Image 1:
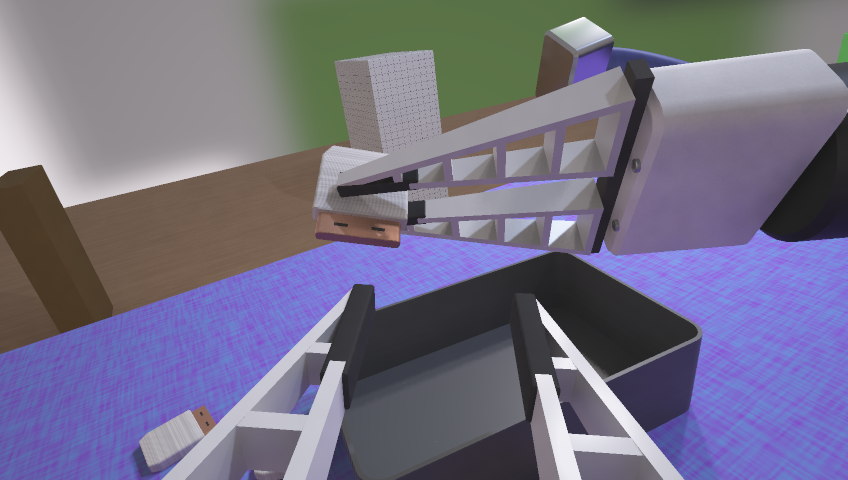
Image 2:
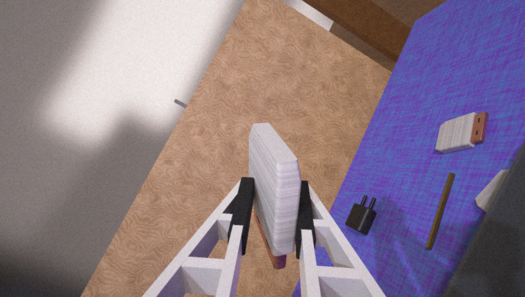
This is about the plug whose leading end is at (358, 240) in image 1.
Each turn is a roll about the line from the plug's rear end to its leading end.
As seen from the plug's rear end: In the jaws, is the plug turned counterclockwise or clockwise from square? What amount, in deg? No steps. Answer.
Counterclockwise, 20.0 deg
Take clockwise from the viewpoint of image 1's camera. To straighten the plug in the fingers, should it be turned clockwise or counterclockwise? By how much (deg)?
Counterclockwise, 20.0 deg
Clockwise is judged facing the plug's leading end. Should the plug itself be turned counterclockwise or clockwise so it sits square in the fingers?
Counterclockwise
